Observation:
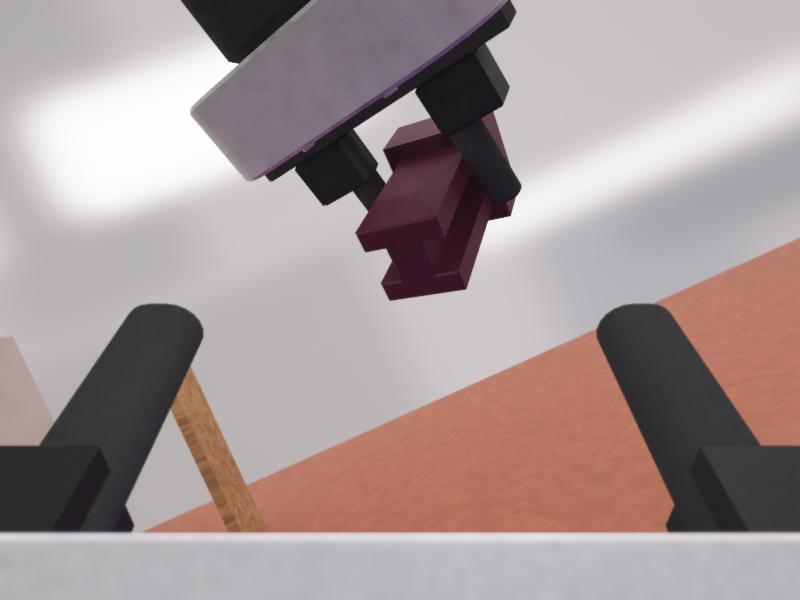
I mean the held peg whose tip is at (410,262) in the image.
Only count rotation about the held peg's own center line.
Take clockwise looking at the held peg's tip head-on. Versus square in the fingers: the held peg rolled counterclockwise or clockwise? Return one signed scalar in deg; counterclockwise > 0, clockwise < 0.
-13

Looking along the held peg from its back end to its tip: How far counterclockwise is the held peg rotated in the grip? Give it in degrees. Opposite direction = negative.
13
